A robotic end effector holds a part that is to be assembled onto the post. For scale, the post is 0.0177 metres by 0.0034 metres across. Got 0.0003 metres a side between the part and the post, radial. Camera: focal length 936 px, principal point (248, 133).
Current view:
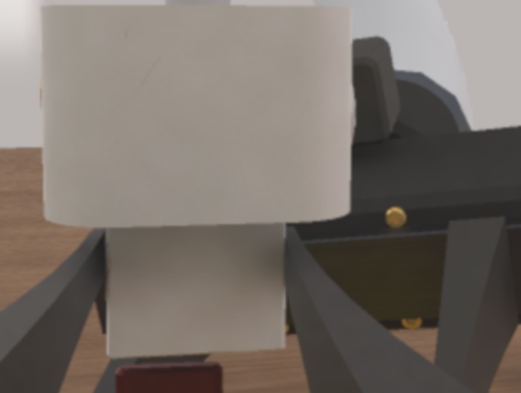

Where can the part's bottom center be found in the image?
(193, 340)
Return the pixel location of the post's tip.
(169, 364)
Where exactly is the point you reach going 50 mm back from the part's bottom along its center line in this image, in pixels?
(192, 29)
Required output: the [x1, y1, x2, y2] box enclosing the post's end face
[121, 361, 217, 368]
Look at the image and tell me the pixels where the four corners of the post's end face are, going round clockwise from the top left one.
(121, 364), (216, 361), (217, 364), (121, 368)
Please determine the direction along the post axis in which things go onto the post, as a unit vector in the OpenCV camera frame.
[0.00, 0.99, 0.10]
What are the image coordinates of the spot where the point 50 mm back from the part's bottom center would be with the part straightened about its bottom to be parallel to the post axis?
(192, 29)
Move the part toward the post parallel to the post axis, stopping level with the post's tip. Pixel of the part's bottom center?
(194, 366)
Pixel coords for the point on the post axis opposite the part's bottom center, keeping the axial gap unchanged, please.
(169, 338)
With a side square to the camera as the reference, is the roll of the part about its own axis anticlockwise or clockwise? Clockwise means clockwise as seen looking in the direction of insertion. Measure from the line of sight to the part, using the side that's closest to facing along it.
Anticlockwise
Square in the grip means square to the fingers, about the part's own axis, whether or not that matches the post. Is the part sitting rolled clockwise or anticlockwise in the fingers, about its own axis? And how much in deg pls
Anticlockwise, 7 degrees
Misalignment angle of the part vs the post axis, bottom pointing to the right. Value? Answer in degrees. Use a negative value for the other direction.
0
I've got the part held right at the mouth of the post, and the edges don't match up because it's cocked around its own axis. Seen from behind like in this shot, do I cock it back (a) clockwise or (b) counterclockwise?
a
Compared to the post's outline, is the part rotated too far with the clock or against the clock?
against
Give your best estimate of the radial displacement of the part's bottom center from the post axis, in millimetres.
4.2 mm
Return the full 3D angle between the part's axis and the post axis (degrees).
0 degrees
